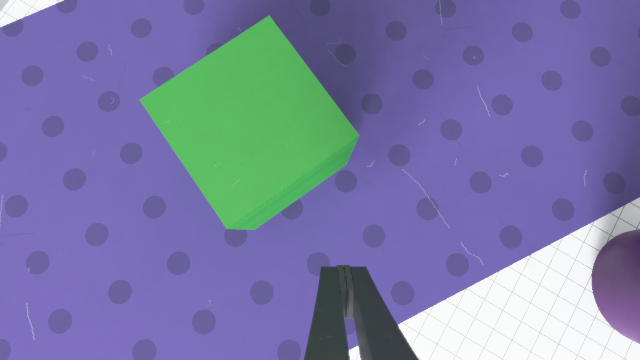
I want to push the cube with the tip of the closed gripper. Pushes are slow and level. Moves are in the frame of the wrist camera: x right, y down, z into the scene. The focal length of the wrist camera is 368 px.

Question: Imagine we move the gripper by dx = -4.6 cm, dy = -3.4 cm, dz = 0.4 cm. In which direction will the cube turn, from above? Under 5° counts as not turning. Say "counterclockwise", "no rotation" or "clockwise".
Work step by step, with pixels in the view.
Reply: The push goes from (342, 277) to (226, 189).
In the view, it goes mostly left.
The center of mass is at (260, 137). Projected to the push's height, it's at (254, 127).
The push's line passes below the center of mass.
Pushing left, below the center of mass, turns it clockwise.
Answer: clockwise
